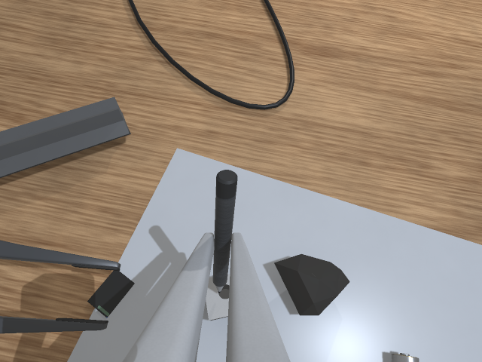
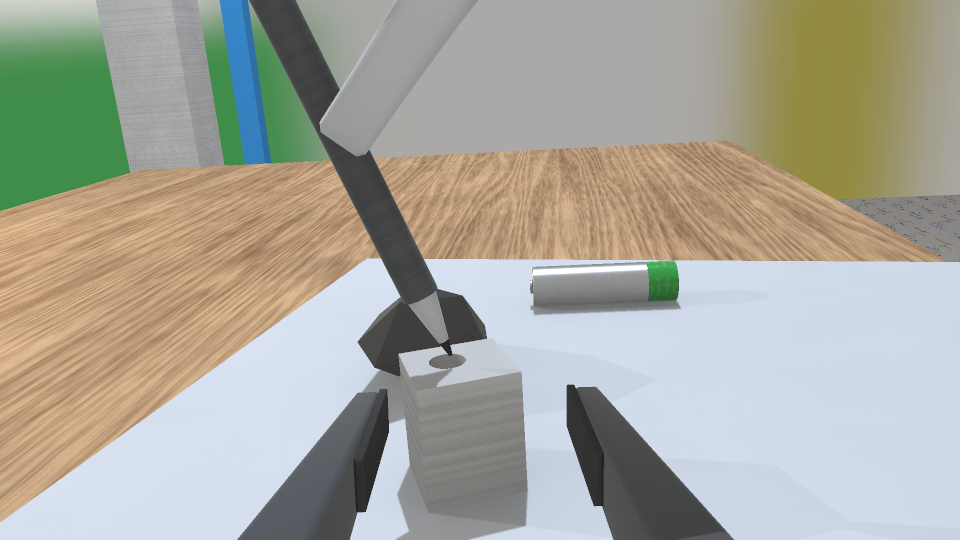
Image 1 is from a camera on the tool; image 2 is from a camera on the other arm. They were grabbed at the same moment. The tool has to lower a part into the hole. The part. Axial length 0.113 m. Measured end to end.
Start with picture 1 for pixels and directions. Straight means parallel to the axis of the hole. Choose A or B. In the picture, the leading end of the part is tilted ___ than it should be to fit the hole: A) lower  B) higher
A

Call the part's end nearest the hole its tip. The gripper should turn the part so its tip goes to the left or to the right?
So the tip goes to the right.

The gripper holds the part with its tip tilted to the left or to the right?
The tip is tilted to the left.

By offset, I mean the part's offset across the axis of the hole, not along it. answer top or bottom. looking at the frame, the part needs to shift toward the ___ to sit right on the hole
top

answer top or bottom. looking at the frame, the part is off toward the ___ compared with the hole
bottom

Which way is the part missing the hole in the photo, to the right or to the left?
It's missing it to the left.

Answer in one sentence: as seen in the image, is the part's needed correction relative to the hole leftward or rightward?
Its needed correction is rightward.
